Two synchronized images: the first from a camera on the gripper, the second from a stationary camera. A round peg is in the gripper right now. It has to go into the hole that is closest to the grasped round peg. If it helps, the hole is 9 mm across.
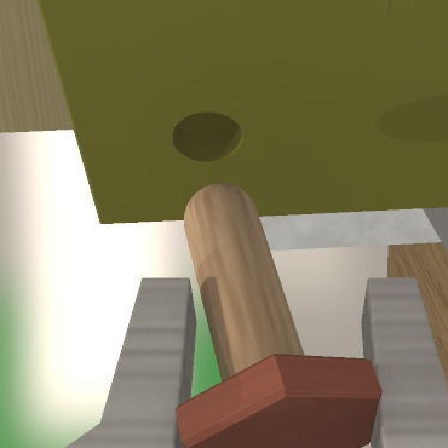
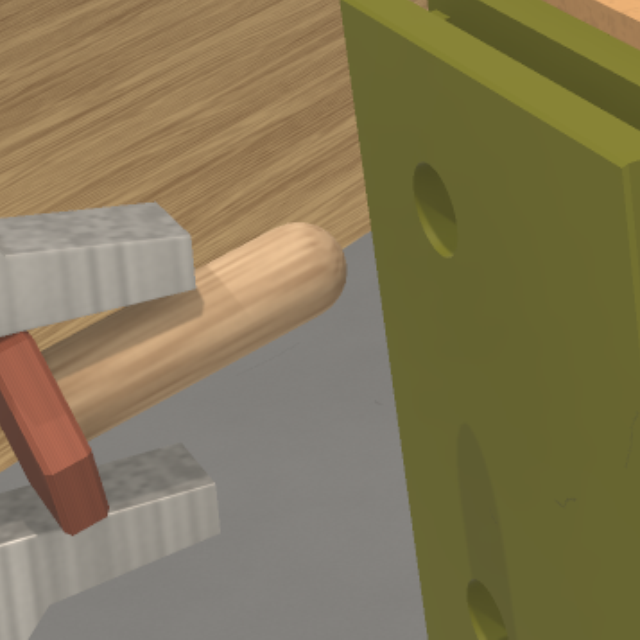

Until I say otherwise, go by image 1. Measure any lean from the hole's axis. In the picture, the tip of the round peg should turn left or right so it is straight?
right
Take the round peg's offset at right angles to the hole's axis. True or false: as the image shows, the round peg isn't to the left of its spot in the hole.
True
